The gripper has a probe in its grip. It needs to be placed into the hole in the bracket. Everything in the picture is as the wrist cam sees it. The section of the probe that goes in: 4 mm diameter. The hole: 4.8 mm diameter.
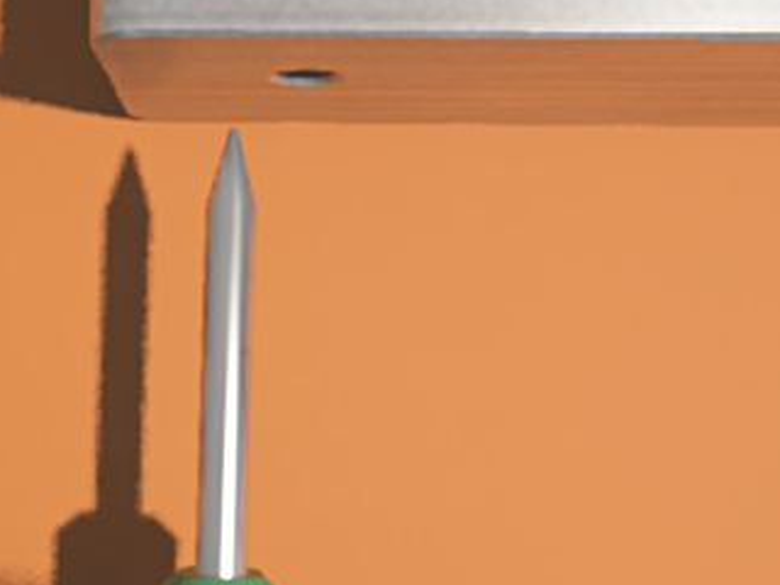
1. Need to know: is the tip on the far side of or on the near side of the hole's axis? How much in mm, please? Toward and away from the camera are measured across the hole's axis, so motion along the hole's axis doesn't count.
0.6 mm to the near side
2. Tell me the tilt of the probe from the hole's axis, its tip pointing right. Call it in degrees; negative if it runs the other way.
0.8
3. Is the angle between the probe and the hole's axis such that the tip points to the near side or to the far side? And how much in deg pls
0.9° to the far side
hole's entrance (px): (306, 78)
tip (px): (233, 128)
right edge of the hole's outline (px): (338, 78)
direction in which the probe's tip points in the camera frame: [0.03, -1.00, 0.01]
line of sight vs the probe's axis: 79.5°
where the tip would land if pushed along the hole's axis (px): (234, 76)
